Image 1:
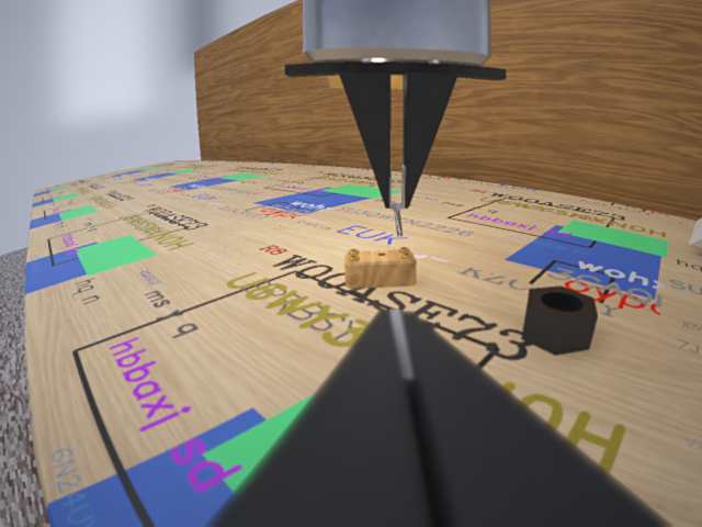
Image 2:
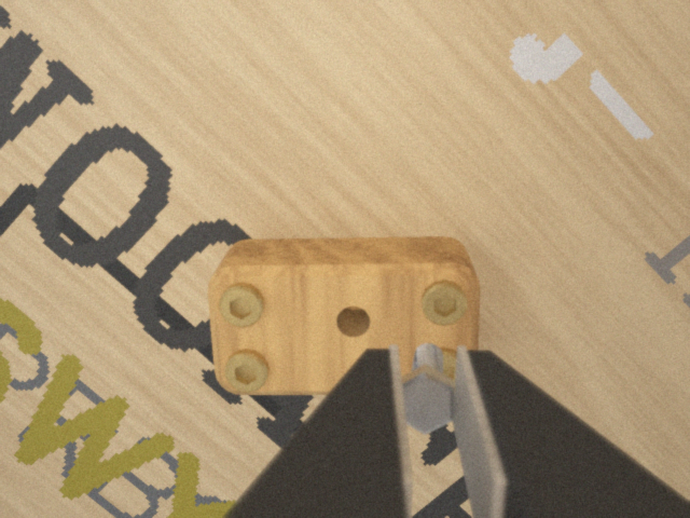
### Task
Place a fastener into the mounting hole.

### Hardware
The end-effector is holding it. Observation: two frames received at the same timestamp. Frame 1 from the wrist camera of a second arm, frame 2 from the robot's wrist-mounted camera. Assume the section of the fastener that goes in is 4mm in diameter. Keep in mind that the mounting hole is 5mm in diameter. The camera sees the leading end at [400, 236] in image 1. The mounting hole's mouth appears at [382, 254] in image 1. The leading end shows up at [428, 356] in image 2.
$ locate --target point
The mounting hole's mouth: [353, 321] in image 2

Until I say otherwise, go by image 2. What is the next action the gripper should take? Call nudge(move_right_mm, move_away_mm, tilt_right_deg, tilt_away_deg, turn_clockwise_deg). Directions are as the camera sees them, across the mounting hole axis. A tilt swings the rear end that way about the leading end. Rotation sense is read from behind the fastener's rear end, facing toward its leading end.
nudge(-10.4, -1.0, 5, 10, 0)
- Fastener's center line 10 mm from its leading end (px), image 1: [398, 218]
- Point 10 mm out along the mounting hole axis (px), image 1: [381, 237]
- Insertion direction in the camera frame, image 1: [0.04, 0.94, 0.35]
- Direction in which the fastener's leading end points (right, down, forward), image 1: [0.13, 0.97, 0.18]
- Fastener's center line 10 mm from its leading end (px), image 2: [426, 379]
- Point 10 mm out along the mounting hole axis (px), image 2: [351, 350]
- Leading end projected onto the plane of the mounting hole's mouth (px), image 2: [423, 325]
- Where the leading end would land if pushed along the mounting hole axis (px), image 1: [399, 254]

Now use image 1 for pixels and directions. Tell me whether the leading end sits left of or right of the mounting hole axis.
Right

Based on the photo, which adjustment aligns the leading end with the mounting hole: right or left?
Left
